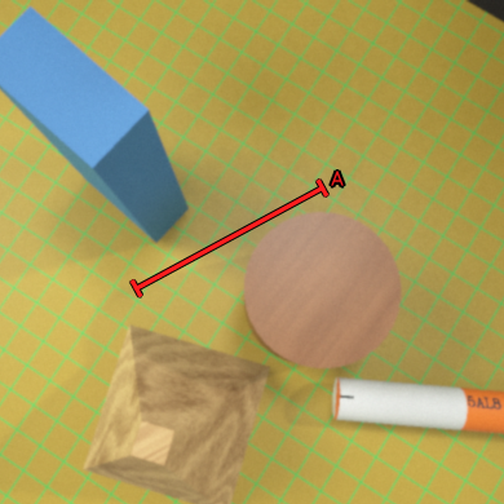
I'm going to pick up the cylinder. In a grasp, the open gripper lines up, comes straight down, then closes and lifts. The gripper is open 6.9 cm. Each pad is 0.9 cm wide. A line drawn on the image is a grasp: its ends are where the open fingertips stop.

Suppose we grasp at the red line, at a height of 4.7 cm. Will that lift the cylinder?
No
